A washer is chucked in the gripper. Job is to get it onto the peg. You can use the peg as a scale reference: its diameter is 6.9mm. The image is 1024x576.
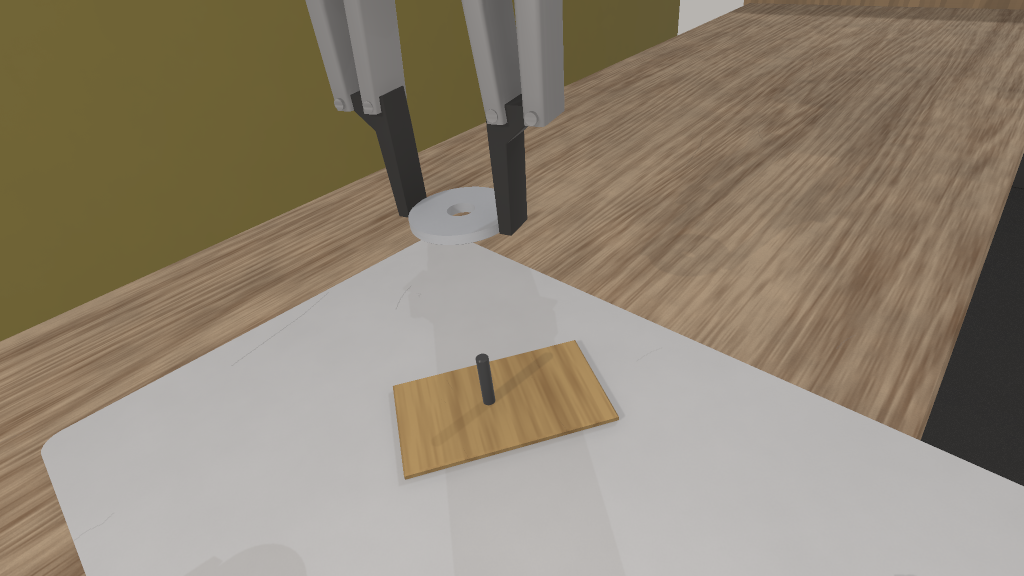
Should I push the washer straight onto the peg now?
Yes. It's lined up and straight, so slide it straight on.
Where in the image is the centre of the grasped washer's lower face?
(462, 218)
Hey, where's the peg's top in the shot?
(481, 357)
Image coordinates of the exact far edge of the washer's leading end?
(458, 196)
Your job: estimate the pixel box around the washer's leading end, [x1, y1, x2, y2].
[410, 195, 514, 245]
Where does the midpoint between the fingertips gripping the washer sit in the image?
(461, 217)
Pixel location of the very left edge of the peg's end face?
(476, 358)
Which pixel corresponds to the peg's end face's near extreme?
(482, 360)
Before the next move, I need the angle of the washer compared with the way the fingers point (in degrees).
0°
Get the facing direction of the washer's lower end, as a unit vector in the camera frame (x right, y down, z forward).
[0.10, 0.81, 0.58]
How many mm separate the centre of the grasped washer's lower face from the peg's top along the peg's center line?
81.1 mm
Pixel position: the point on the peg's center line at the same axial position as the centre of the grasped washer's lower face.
(458, 218)
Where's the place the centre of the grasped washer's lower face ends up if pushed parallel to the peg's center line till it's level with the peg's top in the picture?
(485, 358)
